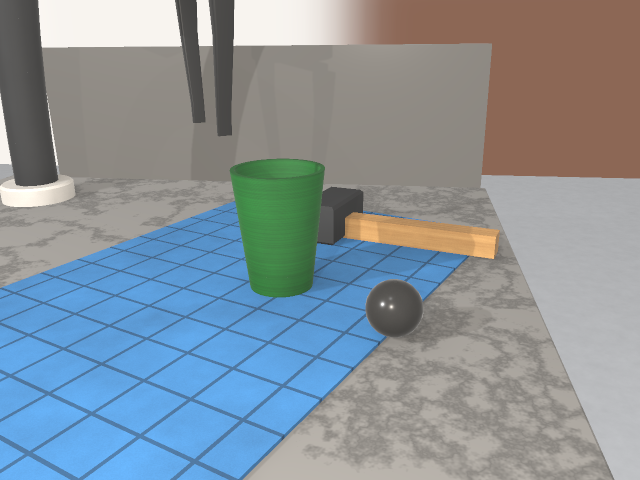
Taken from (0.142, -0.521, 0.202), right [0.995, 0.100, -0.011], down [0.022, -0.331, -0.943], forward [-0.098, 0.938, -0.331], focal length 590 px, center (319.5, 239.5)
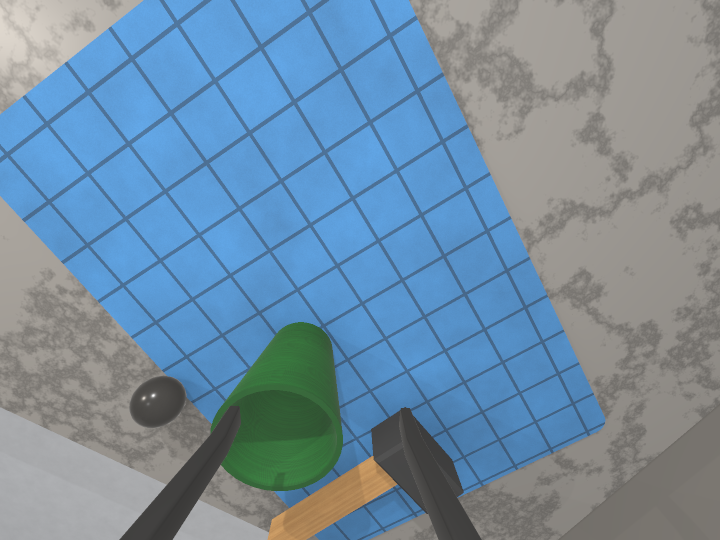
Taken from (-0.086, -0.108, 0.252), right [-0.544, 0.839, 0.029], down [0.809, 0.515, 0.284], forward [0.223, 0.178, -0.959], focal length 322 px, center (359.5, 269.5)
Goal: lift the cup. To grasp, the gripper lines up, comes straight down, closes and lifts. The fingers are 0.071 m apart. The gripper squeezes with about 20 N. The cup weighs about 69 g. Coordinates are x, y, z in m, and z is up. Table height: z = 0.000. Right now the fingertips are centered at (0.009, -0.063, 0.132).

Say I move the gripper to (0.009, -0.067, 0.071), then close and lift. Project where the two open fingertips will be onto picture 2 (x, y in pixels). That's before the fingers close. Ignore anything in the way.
(267, 342) and (381, 345)

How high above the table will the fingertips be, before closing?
0.071 m

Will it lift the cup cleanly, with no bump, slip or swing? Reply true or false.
false

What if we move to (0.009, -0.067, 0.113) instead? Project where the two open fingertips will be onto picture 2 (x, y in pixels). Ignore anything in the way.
(246, 385) and (388, 387)

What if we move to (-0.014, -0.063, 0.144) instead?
(257, 396) and (436, 399)
